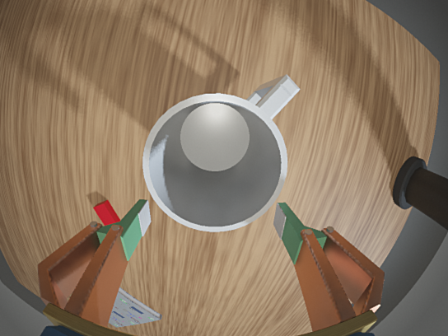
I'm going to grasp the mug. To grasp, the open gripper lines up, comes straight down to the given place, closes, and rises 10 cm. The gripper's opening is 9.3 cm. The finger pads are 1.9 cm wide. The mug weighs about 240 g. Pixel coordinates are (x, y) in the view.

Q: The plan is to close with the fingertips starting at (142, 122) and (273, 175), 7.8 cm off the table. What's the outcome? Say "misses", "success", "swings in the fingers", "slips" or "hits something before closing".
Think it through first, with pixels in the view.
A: Way in: clear.
The fingers overlap it by 2.5 cm from their tips.
Width at the pads: 7.5 cm
Once gripped, the pads press on it head-on.
Weight: about 240 g
Center of mass: (220, 141), 0.3 cm horizontally from the middle of where it's gripped
The pads can hold that.
Answer: success
